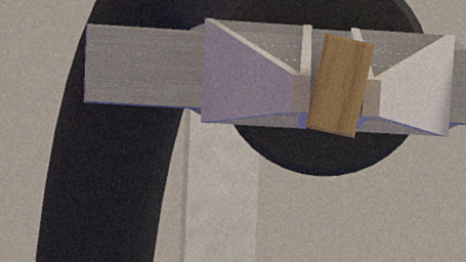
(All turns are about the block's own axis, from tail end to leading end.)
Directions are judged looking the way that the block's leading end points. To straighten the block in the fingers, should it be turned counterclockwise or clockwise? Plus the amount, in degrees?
Clockwise, 9°
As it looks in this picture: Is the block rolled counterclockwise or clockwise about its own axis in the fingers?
Clockwise
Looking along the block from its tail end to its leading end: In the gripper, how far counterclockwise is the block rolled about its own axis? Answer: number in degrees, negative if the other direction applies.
9
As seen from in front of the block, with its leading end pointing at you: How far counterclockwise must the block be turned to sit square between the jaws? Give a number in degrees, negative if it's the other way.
9
